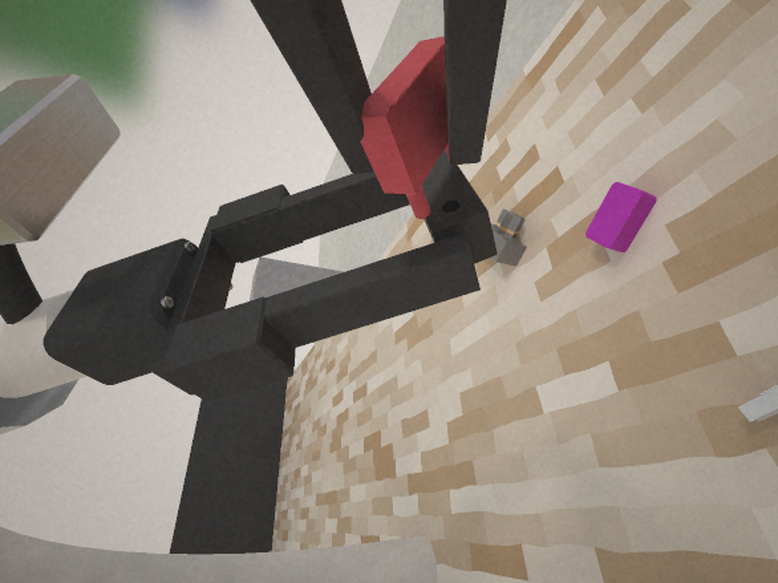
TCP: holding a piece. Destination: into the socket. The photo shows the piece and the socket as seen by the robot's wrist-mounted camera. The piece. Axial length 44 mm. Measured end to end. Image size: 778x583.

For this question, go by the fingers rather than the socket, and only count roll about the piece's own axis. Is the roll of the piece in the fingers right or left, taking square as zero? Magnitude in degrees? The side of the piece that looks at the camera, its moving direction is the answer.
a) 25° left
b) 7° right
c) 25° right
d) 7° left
a
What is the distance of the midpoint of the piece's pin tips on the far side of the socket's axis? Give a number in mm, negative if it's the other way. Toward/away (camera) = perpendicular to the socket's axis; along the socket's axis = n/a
-6
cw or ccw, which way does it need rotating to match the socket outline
ccw
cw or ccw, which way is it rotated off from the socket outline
cw
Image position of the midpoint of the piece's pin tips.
(440, 184)
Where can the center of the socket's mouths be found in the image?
(438, 182)
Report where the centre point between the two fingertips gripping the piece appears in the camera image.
(413, 138)
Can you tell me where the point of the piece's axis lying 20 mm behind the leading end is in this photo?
(426, 139)
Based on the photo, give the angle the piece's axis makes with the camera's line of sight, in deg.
55
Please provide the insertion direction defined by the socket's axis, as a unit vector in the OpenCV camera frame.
[0.30, 0.64, 0.70]
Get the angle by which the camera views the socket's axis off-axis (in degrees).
56
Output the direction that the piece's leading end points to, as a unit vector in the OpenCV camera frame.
[0.30, 0.64, 0.70]
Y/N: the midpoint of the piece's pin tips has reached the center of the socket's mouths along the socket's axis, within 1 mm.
no
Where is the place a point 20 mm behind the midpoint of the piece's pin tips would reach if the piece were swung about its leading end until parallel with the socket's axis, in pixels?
(426, 139)
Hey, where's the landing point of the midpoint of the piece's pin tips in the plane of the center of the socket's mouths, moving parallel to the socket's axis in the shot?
(442, 190)
